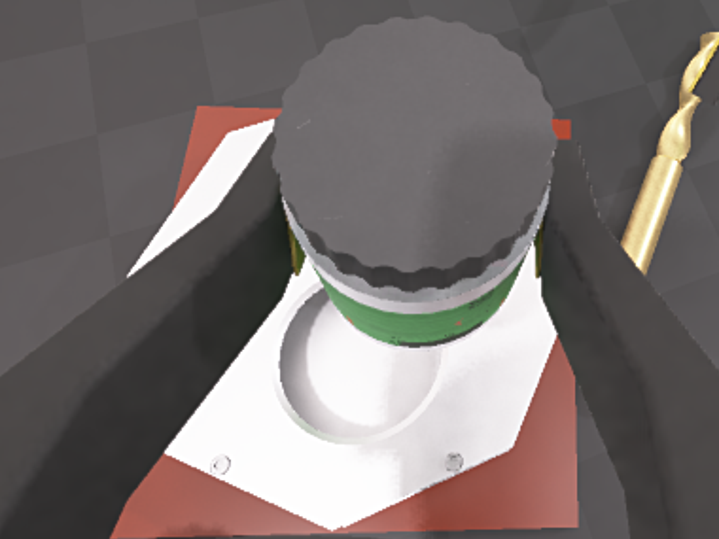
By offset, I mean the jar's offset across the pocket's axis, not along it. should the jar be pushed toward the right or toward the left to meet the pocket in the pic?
toward the left
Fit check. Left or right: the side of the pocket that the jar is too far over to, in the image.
Right
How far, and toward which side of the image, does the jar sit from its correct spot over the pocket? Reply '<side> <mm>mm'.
right 22.6mm
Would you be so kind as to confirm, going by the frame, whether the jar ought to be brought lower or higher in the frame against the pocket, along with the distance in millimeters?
Lower, 7.9 mm
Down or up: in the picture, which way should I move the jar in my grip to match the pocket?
down
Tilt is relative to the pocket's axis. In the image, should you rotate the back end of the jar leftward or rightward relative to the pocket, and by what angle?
Leftward, 3°
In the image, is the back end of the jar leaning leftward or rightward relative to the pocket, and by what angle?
Rightward, 3°
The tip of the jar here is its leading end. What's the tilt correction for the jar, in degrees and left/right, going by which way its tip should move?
3° right
